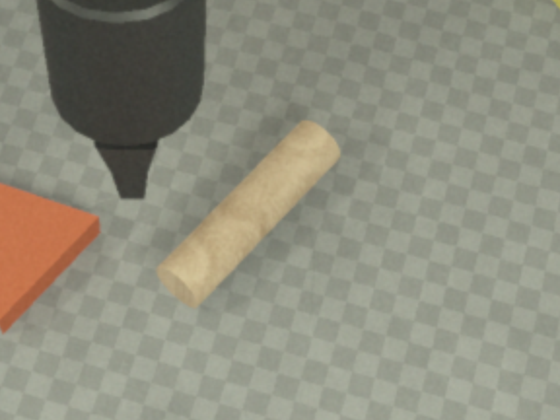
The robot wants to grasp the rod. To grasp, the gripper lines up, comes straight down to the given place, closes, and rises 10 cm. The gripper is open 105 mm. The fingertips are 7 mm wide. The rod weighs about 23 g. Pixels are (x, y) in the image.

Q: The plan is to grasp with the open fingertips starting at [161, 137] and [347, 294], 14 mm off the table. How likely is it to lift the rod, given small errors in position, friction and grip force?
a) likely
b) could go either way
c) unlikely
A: b
